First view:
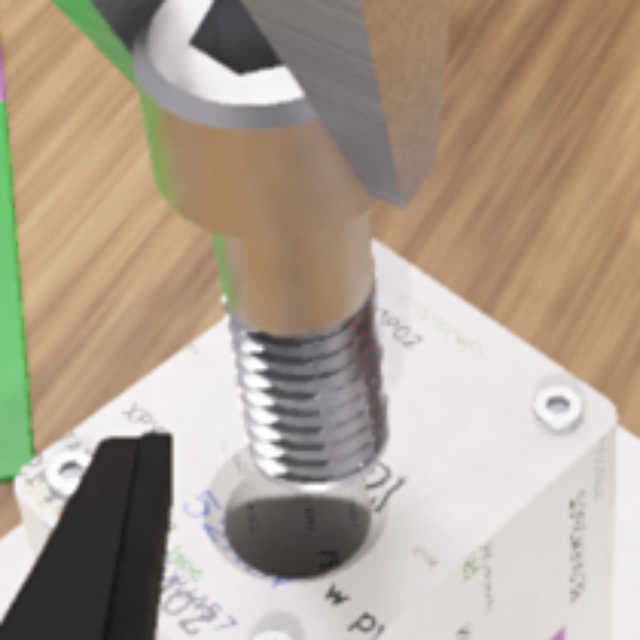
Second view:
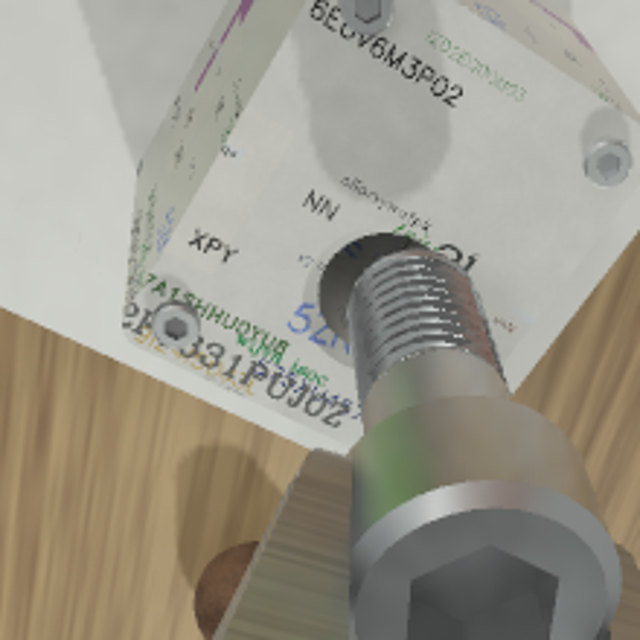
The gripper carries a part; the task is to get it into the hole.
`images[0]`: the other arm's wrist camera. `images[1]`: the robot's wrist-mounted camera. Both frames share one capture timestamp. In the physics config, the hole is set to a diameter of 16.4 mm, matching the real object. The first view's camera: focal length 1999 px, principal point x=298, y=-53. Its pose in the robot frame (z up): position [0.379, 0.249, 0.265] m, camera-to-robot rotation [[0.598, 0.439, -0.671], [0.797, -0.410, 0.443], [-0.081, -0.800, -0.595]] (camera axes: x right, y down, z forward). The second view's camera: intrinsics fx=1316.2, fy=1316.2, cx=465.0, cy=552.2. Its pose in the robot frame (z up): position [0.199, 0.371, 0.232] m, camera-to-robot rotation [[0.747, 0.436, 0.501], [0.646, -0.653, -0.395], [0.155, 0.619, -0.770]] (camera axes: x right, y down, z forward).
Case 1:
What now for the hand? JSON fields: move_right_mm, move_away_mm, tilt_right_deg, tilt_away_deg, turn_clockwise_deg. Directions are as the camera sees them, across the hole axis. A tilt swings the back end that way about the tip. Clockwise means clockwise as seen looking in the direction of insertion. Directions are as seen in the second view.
{"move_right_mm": -3.1, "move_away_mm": 2.5, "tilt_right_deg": 1, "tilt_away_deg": 1, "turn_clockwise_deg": 0}
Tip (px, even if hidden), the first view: x=319, y=439
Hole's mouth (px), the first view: x=296, y=504
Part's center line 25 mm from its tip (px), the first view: x=296, y=271
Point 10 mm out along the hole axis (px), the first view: x=288, y=444
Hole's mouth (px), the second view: x=385, y=301
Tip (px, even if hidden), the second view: x=413, y=308
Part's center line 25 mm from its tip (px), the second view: x=438, y=419
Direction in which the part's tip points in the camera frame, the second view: [-0.13, -0.60, 0.79]
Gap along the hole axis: 7.8 mm
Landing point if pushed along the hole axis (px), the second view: x=405, y=278
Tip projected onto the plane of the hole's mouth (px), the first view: x=324, y=485
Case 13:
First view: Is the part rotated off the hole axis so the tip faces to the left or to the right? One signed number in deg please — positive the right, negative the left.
+1
